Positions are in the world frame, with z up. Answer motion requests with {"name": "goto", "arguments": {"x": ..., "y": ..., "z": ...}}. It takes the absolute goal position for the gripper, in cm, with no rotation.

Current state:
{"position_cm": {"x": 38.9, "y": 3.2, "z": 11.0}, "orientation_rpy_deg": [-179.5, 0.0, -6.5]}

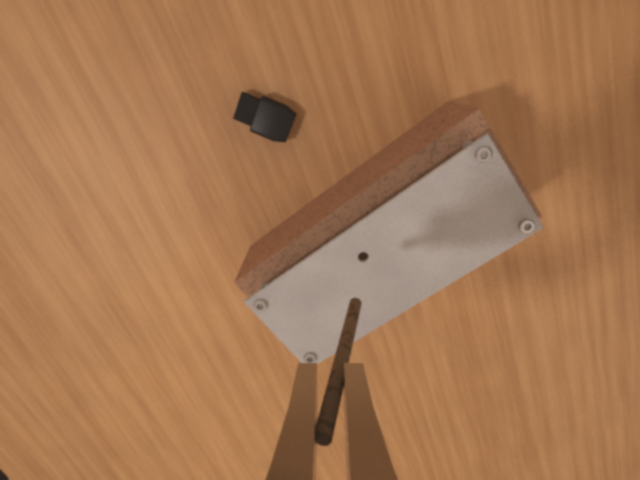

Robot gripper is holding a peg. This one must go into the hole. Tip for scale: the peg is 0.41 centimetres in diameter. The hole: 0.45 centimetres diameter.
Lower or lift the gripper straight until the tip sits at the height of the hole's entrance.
{"name": "goto", "arguments": {"x": 38.9, "y": 3.2, "z": 7.4}}
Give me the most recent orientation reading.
[-179.5, 0.0, -6.5]
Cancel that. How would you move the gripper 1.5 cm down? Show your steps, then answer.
Now at {"x": 38.9, "y": 3.2, "z": 11.0}
Move by {"x": 0.0, "y": 0.0, "z": -1.5}
x: 38.9 + 0.0 = 38.9
y: 3.2 + 0.0 = 3.2
z: 11.0 - 1.5 = 9.5
Final answer: {"name": "goto", "arguments": {"x": 38.9, "y": 3.2, "z": 9.5}}
